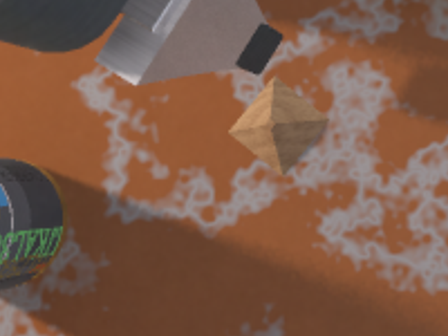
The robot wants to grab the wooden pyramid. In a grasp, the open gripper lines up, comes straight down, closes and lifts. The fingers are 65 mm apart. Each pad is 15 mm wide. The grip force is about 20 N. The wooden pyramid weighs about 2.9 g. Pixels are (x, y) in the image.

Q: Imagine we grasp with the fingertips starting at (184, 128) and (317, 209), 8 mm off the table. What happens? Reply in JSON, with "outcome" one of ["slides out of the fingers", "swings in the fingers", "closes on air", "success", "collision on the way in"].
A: {"outcome": "closes on air"}
